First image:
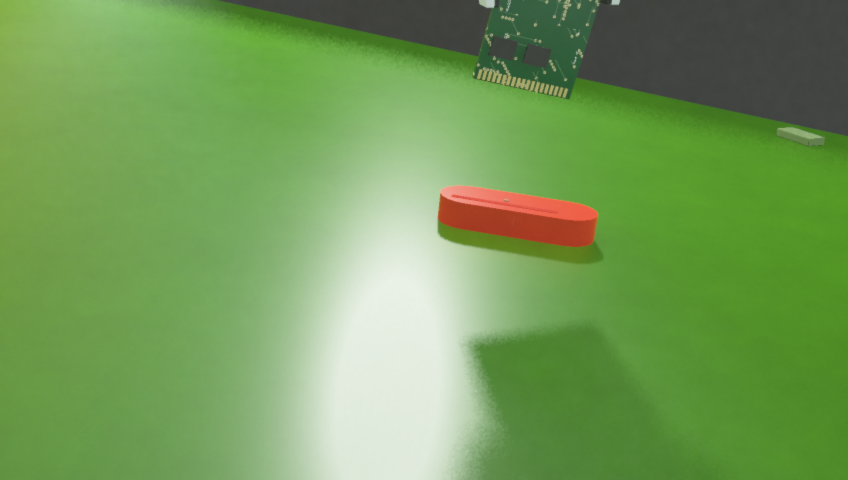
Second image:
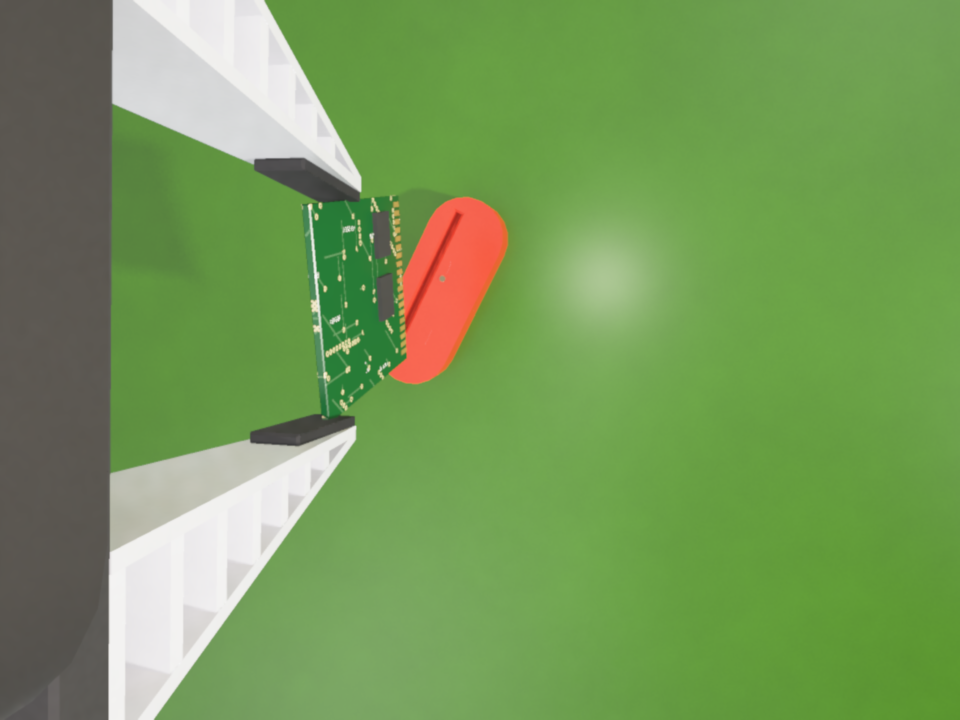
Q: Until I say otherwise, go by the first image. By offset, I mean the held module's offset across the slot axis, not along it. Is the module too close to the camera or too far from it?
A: Too far

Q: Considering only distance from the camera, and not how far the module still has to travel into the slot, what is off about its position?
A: It is too far from the camera

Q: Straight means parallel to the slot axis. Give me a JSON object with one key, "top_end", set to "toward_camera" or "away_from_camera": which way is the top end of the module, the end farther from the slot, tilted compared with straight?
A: {"top_end": "away_from_camera"}

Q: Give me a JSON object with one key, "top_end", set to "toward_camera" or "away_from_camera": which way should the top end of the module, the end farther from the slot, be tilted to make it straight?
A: {"top_end": "toward_camera"}

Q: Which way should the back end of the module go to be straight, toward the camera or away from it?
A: Toward the camera, by 2°.

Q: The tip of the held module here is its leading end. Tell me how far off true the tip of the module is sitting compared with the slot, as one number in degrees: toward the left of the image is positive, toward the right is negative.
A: 9°

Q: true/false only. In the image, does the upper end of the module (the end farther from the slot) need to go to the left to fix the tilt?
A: true

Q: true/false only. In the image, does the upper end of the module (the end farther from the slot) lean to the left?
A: false
